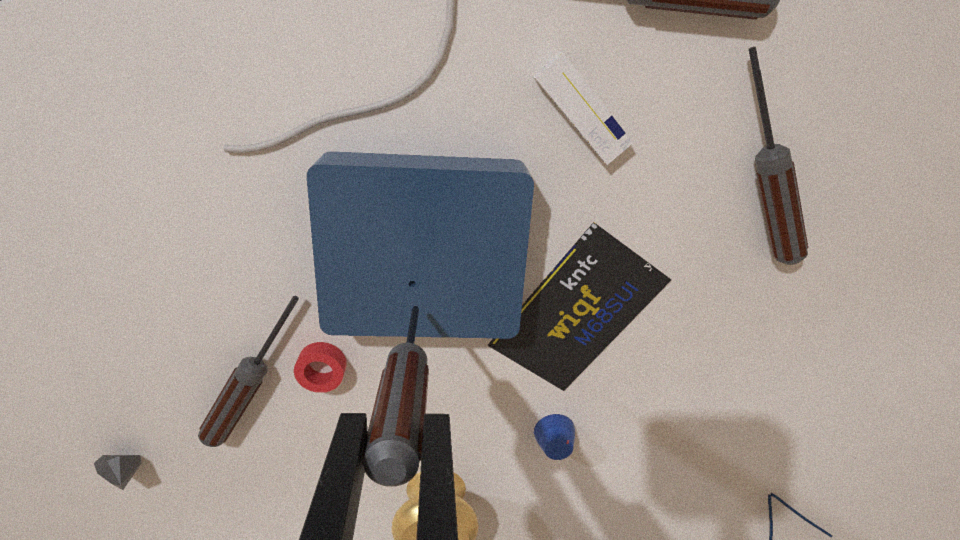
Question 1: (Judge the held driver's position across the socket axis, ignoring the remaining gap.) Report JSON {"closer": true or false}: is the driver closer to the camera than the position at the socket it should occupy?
{"closer": false}
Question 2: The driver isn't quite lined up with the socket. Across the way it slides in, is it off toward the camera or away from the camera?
away
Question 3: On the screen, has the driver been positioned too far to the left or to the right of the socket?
It has been positioned too far to the right.
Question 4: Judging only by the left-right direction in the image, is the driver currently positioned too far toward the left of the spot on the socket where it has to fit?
No
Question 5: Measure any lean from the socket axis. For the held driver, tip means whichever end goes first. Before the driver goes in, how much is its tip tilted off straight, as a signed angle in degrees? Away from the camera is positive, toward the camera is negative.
+7°
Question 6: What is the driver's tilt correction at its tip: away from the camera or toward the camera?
The tip needs 7° toward the camera.
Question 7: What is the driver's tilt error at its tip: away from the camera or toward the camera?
The tip is off by 7° away from the camera.
